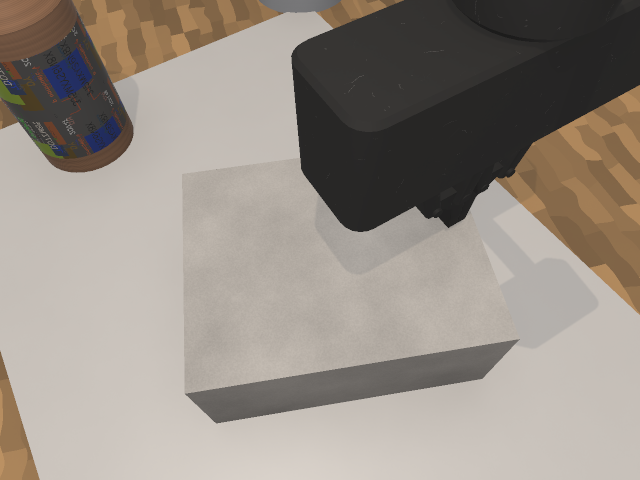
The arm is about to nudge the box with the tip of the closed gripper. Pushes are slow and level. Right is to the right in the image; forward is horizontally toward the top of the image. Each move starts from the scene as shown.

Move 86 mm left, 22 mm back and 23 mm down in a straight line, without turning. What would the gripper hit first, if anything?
The box

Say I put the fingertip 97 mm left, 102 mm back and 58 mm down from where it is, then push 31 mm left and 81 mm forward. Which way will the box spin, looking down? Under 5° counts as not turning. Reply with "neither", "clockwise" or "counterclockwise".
clockwise

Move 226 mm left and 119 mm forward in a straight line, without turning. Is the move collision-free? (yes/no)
no

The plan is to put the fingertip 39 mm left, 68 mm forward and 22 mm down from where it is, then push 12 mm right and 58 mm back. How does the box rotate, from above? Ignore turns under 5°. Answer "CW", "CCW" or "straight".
CW

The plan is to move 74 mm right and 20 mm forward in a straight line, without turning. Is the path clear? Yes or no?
Yes

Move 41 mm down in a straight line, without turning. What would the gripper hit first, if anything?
The box

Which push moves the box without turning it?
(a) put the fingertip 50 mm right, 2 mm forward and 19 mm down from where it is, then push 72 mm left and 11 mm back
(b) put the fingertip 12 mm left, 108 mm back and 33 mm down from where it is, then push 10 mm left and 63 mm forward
(a)

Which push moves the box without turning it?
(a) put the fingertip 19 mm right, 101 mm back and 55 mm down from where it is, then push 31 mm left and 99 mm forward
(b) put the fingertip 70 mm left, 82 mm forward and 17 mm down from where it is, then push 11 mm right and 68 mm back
(b)
